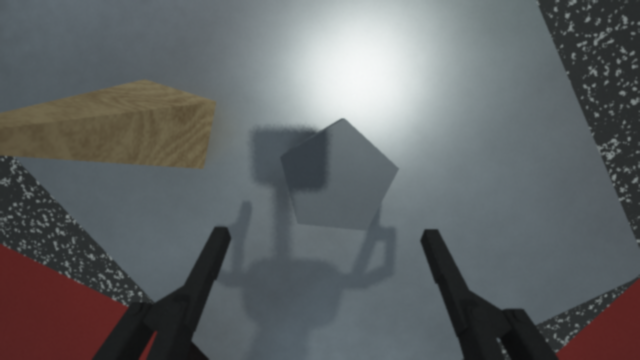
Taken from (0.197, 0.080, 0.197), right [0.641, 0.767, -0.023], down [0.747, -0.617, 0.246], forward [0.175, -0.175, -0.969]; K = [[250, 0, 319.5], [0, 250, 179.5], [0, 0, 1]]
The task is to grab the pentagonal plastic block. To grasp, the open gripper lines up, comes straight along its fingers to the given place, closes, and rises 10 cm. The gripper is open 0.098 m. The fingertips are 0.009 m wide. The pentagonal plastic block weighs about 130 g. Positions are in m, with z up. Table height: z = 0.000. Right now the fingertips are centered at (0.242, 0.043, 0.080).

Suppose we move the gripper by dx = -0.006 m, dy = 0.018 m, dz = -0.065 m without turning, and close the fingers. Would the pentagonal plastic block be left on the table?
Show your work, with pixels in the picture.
Open fingertips: (273, 174) and (405, 175)
Their height above the table: 0.016 m
Way in: clear.
The fingers overlap it by 0.023 m from their tips.
Width at the pads: 0.073 m
Once gripped, the pads press on it about 20° from head-on.
Weight: about 130 g
Center of mass: (336, 175)
The pads can hold that.
Answer: No

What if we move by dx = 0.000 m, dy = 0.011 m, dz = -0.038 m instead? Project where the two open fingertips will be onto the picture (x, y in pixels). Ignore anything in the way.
(262, 197) and (414, 198)

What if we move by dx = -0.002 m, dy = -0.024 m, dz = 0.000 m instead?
(195, 256) and (381, 259)

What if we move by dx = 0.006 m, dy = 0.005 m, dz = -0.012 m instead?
(251, 224) and (427, 226)

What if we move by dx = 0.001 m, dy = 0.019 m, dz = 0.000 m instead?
(256, 212) and (454, 214)

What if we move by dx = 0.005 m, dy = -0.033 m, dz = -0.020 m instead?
(209, 255) and (369, 257)

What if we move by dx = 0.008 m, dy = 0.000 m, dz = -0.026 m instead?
(254, 223) and (413, 224)

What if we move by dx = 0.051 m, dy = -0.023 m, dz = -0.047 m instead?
(278, 270) and (411, 272)

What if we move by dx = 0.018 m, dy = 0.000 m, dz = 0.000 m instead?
(253, 256) and (441, 259)
